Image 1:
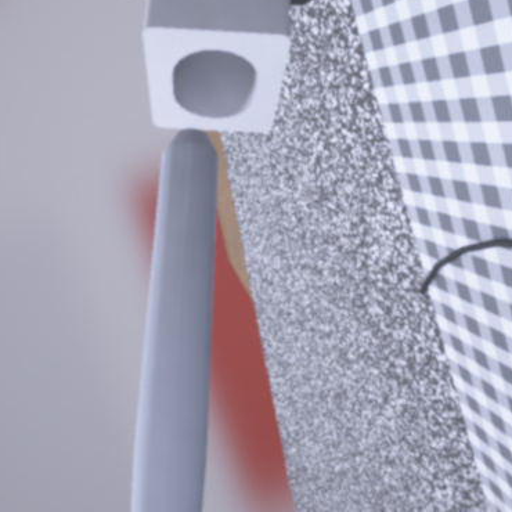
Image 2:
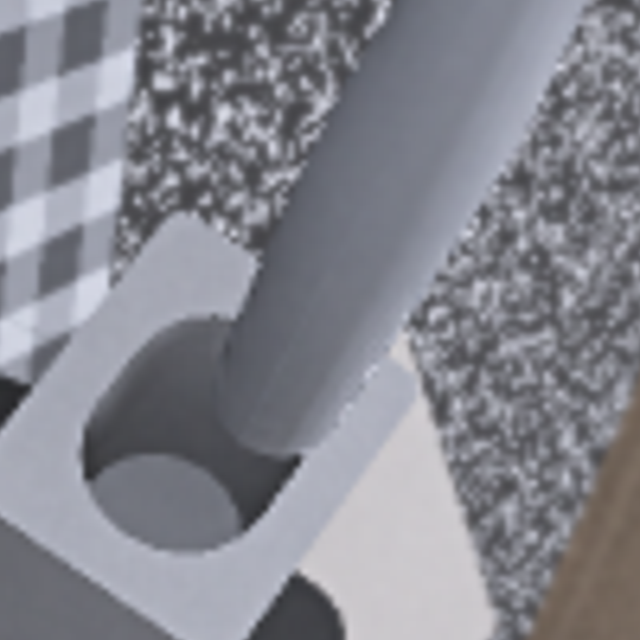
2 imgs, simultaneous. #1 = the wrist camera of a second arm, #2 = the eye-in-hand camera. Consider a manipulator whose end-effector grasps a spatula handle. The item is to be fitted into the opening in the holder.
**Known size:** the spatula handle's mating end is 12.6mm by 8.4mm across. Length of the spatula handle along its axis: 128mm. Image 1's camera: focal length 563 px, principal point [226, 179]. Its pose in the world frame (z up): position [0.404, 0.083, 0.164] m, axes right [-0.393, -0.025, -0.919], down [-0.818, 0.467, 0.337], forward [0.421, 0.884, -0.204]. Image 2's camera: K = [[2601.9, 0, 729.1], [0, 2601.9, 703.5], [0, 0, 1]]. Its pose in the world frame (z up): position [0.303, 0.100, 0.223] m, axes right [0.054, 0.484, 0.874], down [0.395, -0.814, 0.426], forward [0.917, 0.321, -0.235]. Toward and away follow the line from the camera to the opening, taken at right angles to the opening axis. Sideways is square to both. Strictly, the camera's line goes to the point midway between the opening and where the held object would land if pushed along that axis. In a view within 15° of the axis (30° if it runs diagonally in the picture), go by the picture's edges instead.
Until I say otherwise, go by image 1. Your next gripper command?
Shift the spatula handle 3.0 mm right and 3.6 mm toward the camera. Then push it straight in.

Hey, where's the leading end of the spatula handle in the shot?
[192, 141]

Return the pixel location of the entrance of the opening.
[214, 86]

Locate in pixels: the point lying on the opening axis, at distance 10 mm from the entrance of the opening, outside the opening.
[211, 141]

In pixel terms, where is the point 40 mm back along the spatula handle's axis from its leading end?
[173, 421]

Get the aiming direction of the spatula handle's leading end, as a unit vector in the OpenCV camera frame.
[0.03, -0.88, 0.47]

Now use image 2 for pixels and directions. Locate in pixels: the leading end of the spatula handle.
[286, 385]

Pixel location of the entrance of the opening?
[200, 433]

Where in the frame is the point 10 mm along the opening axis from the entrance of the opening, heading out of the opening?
[220, 390]

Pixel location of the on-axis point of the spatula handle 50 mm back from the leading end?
[455, 71]

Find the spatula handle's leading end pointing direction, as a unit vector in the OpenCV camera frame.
[-0.32, 0.18, 0.93]

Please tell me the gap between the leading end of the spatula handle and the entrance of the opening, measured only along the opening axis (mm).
8.0 mm

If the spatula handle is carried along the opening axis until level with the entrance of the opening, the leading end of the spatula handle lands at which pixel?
[267, 420]

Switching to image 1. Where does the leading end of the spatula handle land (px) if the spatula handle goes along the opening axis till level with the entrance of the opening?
[195, 99]
